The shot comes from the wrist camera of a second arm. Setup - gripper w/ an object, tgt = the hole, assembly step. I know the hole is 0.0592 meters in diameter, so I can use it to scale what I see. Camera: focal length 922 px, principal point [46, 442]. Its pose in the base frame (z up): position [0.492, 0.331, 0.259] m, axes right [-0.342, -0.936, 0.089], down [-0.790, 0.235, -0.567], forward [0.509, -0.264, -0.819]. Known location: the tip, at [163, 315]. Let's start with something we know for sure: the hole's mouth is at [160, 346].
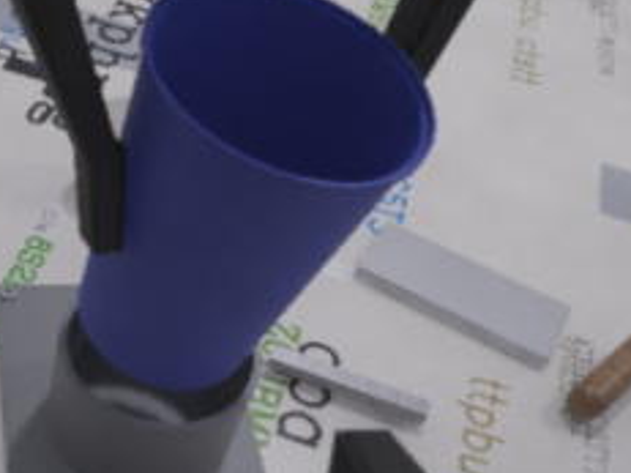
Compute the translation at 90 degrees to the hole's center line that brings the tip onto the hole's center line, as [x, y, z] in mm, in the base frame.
[-3.2, 0.4, 0.0]
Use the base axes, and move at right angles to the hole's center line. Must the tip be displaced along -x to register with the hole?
yes
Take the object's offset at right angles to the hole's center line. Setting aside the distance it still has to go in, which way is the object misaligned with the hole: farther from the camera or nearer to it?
Farther
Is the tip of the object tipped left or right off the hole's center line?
left
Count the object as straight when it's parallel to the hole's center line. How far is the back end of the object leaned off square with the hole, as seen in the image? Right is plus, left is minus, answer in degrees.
8°
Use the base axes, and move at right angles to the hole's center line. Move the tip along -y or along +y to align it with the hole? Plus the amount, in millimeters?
0.4 mm +y
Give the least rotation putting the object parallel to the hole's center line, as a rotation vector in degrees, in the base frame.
[-6, 6, 0]
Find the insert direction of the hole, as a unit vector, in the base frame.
[0.00, 0.00, -1.00]
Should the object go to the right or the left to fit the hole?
It should go to the right.
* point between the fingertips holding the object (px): [228, 223]
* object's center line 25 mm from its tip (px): [192, 260]
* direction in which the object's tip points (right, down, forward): [-0.22, 0.51, 0.83]
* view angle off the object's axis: 44°
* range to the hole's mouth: 29.1 cm
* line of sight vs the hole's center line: 42°
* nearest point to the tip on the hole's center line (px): [166, 323]
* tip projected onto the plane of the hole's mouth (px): [157, 338]
